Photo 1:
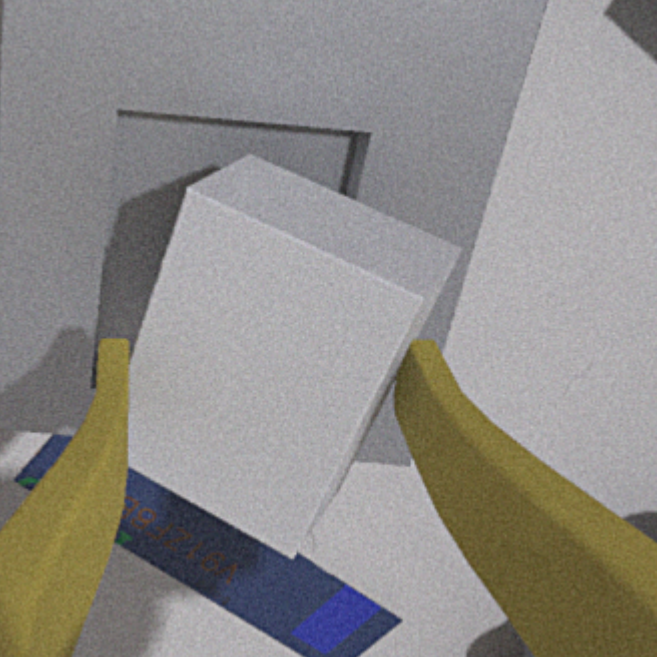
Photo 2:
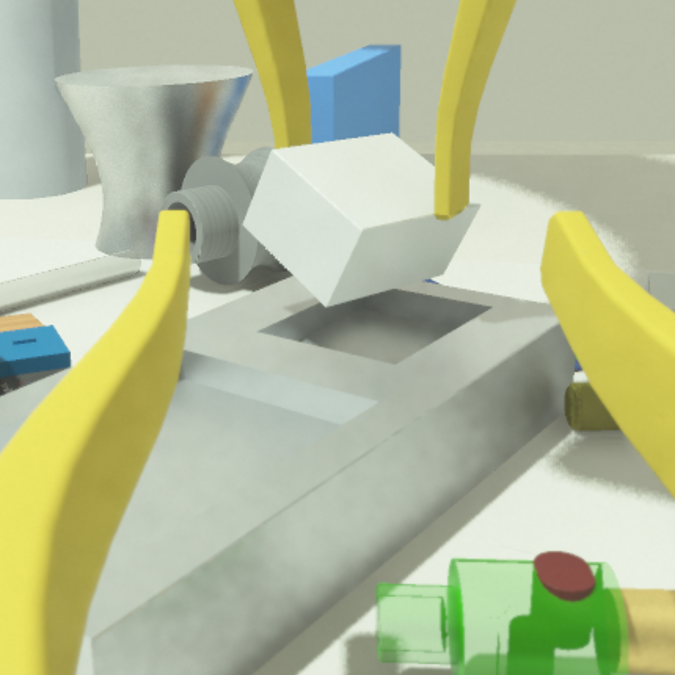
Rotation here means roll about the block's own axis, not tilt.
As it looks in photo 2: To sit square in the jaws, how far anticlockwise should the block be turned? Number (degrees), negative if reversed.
18

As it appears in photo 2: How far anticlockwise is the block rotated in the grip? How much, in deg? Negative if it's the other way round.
-18

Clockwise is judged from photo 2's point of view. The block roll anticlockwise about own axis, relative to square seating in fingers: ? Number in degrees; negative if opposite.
-18

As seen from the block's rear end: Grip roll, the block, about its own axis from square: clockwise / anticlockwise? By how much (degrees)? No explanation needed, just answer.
clockwise, 18°
